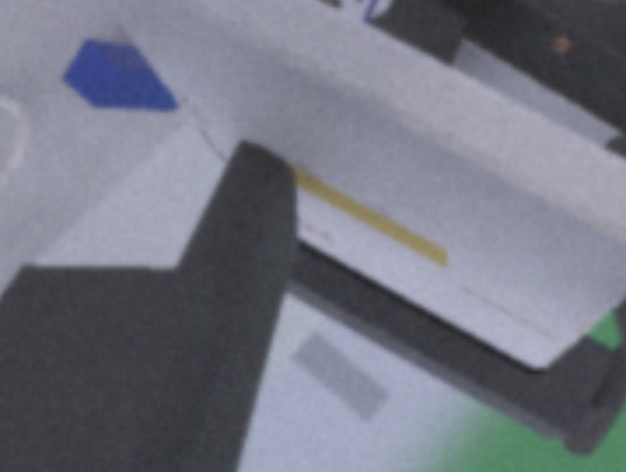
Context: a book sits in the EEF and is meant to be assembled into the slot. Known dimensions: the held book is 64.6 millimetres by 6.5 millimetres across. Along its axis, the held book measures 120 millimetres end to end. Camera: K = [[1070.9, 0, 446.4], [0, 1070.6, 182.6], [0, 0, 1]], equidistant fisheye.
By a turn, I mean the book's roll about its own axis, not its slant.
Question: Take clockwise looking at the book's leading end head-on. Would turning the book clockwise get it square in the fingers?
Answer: yes
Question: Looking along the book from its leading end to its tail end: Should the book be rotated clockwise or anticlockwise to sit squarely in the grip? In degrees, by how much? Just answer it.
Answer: 29.3° clockwise
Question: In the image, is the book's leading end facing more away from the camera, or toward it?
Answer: away
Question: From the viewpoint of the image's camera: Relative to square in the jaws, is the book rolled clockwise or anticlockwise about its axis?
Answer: clockwise
